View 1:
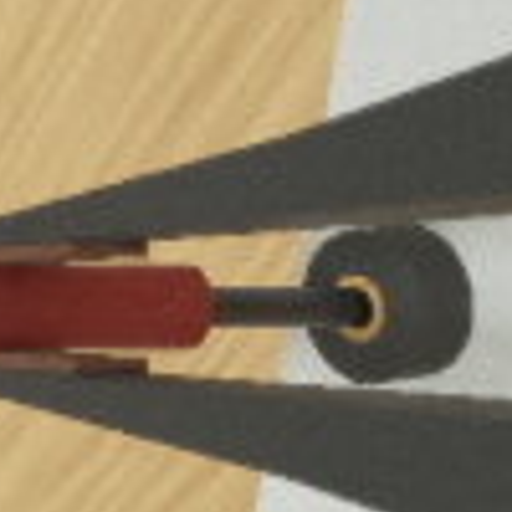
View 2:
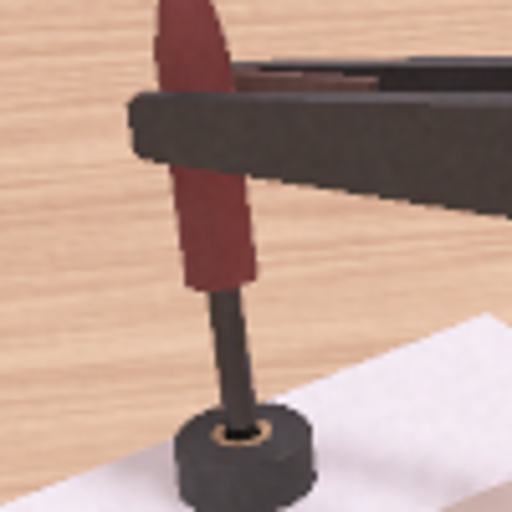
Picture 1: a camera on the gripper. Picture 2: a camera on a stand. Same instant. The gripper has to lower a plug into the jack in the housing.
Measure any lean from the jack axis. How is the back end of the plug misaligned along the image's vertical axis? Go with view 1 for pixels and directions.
Tilted up
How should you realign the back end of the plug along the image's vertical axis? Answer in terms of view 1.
Tilt it down
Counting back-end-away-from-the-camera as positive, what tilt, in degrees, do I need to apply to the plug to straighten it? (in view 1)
-7 degrees
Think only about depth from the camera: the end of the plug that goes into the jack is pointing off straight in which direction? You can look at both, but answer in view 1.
Toward the camera
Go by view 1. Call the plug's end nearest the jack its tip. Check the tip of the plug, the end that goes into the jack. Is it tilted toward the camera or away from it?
Toward the camera
